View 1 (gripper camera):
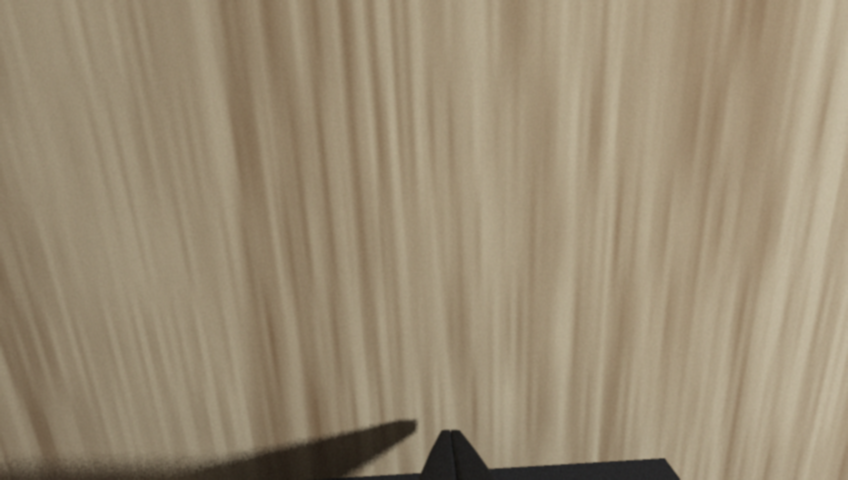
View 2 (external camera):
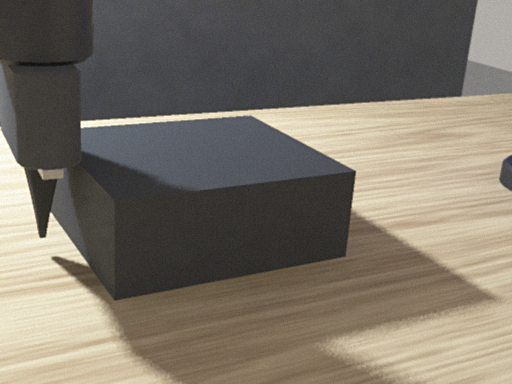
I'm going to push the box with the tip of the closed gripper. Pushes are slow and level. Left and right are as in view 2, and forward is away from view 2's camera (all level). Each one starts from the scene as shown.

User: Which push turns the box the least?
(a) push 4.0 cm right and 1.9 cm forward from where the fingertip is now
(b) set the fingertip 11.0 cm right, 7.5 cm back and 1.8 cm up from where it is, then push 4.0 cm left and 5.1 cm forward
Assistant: (a)
